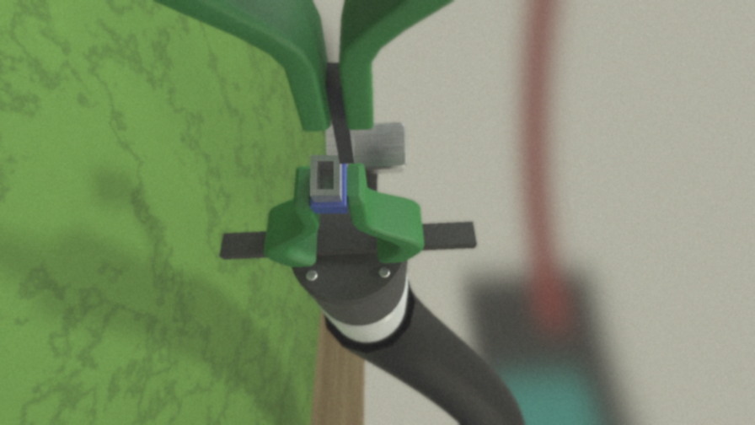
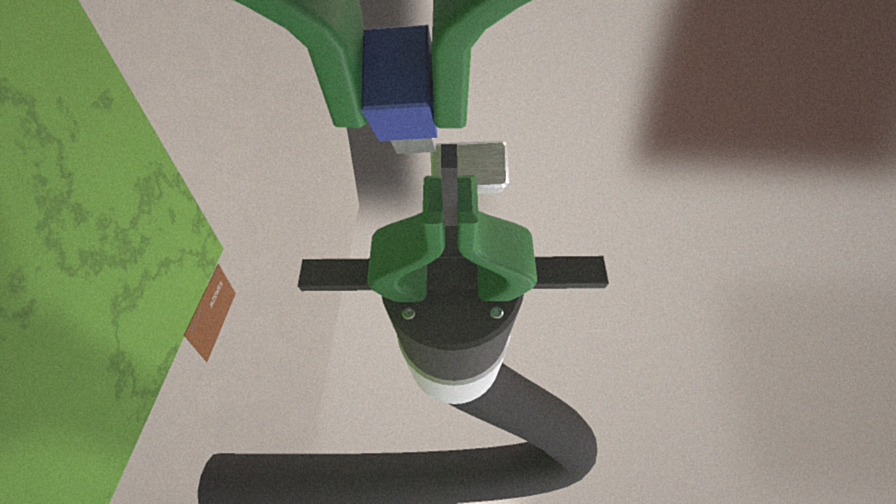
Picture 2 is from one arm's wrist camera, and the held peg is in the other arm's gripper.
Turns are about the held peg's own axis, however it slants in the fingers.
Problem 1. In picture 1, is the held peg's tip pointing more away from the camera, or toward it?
away
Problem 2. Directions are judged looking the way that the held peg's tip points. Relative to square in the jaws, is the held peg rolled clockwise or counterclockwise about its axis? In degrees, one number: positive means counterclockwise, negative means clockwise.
0
